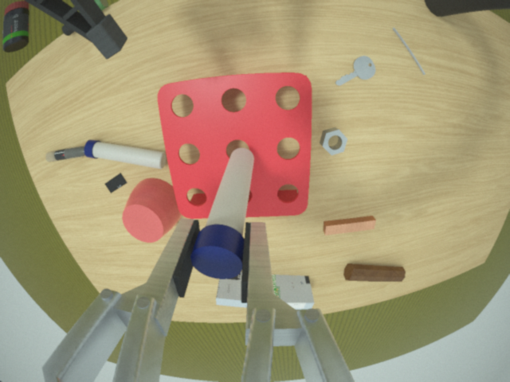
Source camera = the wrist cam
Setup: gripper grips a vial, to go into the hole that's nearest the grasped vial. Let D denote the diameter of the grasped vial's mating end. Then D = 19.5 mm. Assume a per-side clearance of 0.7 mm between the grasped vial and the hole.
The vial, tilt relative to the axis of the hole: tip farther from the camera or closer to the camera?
closer
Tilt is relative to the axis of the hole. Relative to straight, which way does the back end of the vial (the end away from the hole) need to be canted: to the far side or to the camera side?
Camera side
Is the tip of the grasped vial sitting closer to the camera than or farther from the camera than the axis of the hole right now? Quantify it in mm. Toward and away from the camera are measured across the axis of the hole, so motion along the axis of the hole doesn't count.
1 mm farther
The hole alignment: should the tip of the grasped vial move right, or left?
left
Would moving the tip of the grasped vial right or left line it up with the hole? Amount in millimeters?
5 mm left
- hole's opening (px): x=237, y=151
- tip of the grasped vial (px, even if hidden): x=242, y=158
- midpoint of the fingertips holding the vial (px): x=222, y=231
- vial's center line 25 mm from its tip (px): x=238, y=172
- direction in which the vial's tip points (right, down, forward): [0.08, -0.56, 0.83]
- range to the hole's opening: 19.9 cm
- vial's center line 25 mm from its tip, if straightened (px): x=240, y=169
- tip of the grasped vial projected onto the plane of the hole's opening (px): x=243, y=153
